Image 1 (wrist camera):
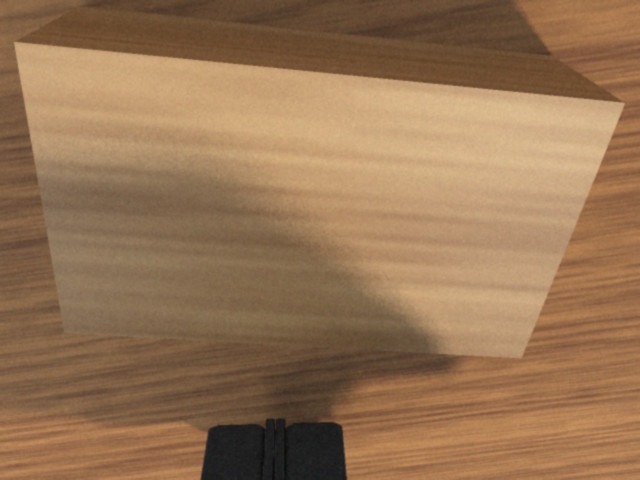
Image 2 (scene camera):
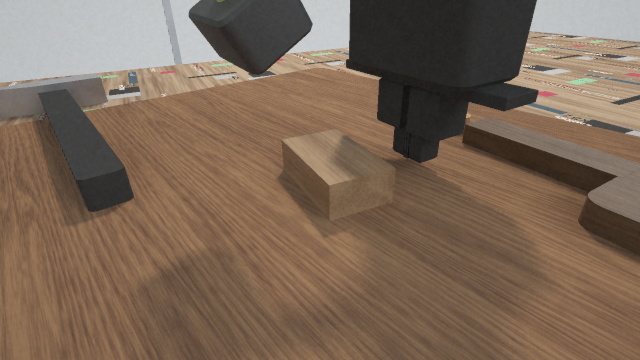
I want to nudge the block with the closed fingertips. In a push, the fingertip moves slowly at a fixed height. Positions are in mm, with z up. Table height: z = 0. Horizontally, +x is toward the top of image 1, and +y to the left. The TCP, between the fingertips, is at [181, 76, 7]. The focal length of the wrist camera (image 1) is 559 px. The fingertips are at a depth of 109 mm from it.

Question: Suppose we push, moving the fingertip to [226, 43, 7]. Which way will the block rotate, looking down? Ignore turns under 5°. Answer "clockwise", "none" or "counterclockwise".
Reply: counterclockwise
